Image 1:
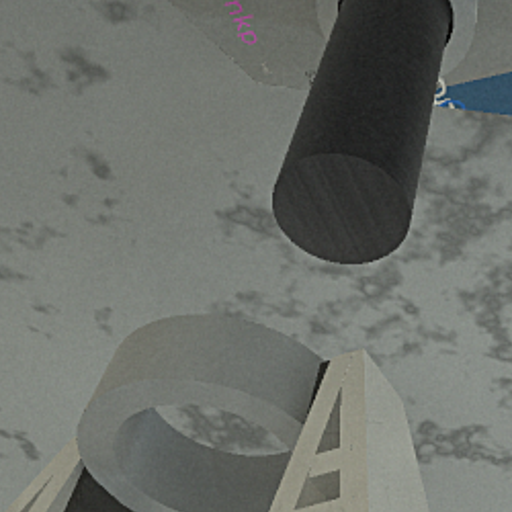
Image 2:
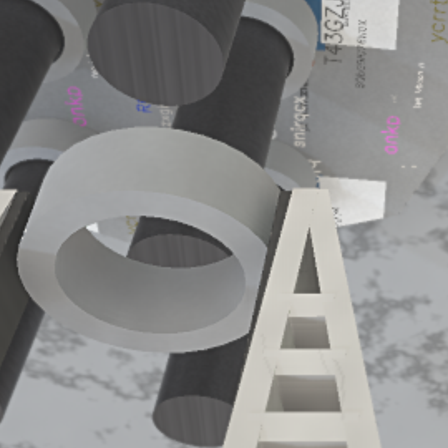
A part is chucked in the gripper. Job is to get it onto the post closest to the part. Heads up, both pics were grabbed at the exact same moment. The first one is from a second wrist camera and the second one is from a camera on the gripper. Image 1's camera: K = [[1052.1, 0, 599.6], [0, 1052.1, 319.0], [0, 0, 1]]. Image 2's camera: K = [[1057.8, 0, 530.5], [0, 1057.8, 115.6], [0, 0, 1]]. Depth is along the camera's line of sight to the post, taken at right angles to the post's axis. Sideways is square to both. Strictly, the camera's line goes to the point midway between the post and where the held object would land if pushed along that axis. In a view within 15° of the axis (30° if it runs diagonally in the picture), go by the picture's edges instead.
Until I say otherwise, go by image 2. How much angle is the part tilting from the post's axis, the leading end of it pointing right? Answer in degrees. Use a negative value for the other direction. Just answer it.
-3
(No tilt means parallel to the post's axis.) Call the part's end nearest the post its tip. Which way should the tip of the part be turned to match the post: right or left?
Right
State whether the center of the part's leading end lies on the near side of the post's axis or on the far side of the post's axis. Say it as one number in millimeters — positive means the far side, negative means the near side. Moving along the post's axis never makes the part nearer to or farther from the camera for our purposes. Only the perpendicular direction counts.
-4.5
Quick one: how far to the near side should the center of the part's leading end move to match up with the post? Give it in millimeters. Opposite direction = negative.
-4.5
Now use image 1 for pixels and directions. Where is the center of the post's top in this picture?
[341, 211]
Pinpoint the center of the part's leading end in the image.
[234, 399]
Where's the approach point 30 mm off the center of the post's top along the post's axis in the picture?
[290, 394]
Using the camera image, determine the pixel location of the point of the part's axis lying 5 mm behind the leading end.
[219, 437]
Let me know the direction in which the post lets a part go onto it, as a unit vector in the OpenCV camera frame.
[-0.02, -0.67, 0.74]
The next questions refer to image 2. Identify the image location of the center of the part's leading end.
[168, 212]
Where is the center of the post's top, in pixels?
[156, 56]
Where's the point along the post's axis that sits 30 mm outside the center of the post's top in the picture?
[82, 243]
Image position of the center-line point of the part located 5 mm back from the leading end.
[159, 249]
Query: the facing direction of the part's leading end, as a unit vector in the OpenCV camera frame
[-0.07, -0.67, 0.74]
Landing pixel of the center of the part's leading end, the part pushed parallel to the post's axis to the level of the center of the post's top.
[220, 49]
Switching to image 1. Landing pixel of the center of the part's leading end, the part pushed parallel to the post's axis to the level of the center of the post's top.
[288, 238]
